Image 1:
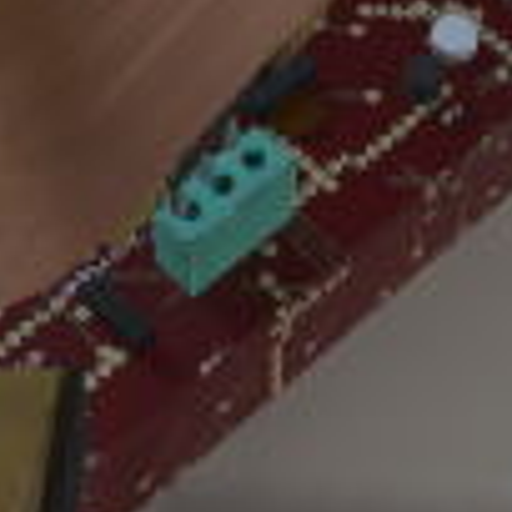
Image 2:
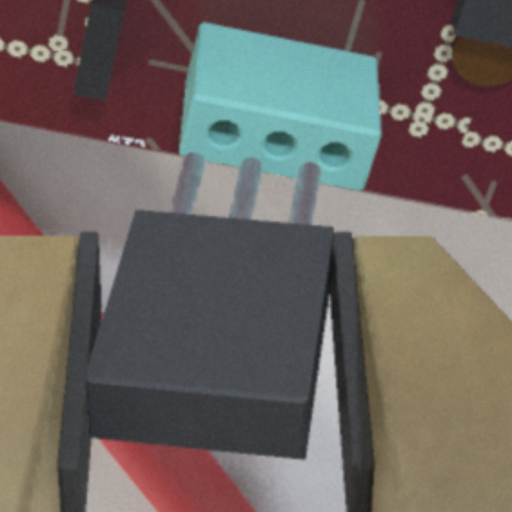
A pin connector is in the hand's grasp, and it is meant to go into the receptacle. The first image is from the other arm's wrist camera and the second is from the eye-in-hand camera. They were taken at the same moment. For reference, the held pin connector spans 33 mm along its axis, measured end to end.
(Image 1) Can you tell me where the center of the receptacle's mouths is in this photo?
(223, 183)
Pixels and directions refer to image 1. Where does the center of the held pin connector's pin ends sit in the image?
(205, 176)
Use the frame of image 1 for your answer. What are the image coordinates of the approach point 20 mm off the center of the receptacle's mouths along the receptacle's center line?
(218, 86)
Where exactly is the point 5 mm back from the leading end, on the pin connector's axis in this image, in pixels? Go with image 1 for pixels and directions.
(201, 155)
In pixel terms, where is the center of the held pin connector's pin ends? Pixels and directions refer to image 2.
(251, 166)
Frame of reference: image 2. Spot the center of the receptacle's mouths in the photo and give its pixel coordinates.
(279, 145)
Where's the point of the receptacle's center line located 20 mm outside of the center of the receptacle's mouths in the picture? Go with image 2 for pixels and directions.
(276, 289)
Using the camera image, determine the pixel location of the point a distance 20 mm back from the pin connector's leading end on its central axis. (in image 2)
(219, 311)
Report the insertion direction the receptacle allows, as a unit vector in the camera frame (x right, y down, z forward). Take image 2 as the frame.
[0.04, -0.57, 0.82]
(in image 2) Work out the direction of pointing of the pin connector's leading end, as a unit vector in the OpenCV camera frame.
[0.14, -0.55, 0.82]
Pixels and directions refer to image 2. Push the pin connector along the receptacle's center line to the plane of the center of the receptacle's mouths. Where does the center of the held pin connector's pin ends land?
(253, 139)
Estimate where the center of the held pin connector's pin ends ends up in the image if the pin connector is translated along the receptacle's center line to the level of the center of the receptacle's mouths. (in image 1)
(207, 195)
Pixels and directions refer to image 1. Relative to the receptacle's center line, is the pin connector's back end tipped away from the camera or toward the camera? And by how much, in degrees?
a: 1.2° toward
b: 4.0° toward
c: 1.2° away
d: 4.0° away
b
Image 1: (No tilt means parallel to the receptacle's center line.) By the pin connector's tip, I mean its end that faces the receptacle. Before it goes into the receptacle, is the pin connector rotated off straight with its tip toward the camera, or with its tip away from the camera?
It's rotated with its tip away from the camera.
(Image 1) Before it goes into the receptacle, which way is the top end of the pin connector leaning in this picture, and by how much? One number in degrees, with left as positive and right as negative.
4.3°
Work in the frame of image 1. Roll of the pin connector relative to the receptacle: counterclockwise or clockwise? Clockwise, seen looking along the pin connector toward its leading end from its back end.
Counterclockwise
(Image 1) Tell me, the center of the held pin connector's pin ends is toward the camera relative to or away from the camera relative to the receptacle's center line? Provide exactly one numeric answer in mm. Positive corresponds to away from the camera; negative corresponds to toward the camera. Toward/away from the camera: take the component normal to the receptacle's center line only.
-1
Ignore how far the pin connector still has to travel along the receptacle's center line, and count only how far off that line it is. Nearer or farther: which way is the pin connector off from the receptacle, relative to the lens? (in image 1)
Nearer
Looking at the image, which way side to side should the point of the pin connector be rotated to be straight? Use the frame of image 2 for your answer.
Left
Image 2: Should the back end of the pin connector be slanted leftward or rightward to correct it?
It should be slanted rightward.
